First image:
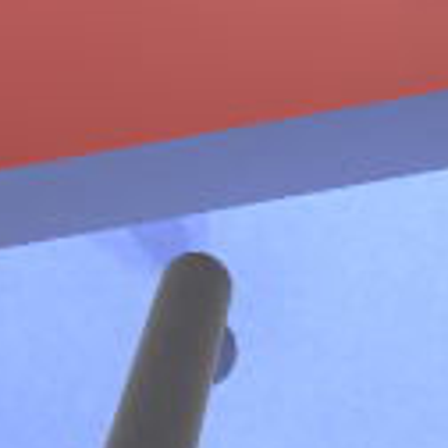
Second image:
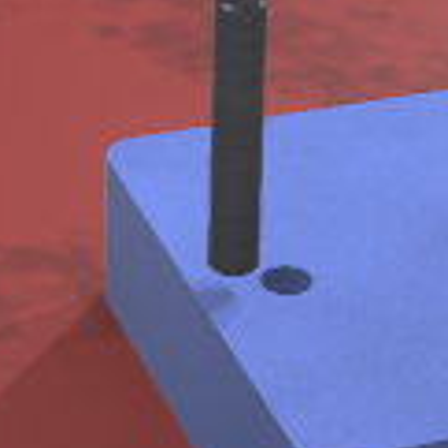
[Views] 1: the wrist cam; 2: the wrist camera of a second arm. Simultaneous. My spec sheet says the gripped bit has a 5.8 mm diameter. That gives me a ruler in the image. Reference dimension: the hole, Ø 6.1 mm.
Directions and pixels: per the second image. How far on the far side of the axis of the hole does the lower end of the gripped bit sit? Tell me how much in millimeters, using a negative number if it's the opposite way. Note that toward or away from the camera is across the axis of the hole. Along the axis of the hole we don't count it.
-1.1
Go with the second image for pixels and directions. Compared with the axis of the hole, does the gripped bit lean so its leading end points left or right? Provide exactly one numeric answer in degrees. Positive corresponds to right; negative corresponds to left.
0
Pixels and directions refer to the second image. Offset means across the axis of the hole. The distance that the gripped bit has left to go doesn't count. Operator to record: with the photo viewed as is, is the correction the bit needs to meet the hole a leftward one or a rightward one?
Rightward
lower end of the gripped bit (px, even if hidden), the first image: (196, 285)
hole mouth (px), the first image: (198, 350)
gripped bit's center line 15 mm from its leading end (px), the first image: (170, 378)
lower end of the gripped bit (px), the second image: (233, 266)
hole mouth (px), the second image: (286, 280)
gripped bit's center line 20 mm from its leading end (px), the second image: (237, 105)
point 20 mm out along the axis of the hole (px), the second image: (292, 121)
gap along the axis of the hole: 2.3 mm
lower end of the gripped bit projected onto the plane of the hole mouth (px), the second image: (232, 283)
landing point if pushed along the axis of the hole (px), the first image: (199, 273)
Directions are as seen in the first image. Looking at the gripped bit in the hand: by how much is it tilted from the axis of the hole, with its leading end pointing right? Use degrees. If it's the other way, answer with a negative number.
0
